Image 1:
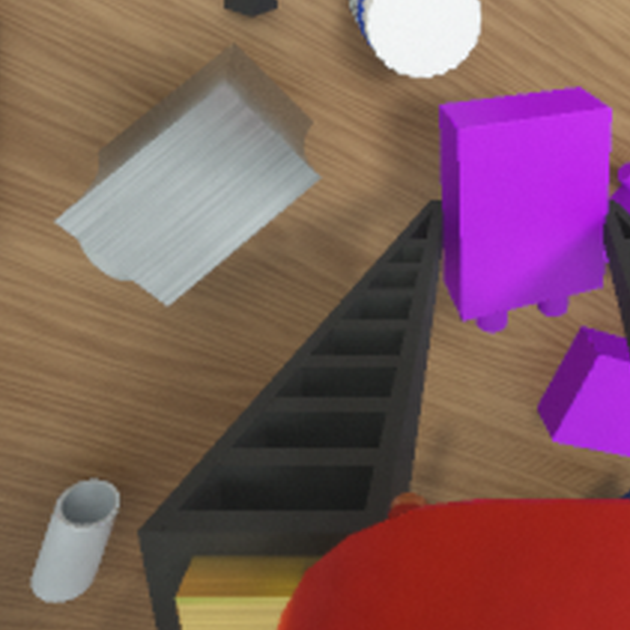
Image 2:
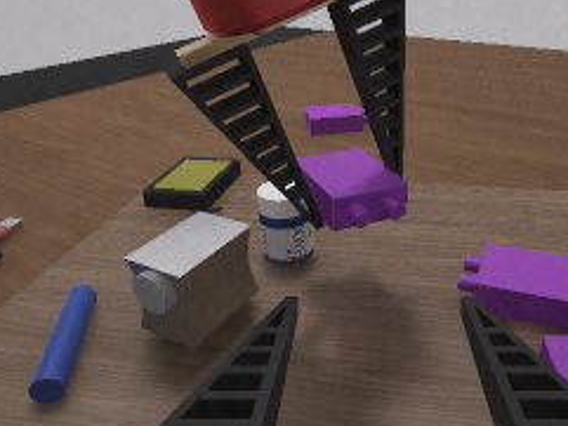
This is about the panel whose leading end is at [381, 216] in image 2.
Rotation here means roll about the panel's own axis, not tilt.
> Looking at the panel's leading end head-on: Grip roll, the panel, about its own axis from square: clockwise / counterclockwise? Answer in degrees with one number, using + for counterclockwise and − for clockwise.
-20
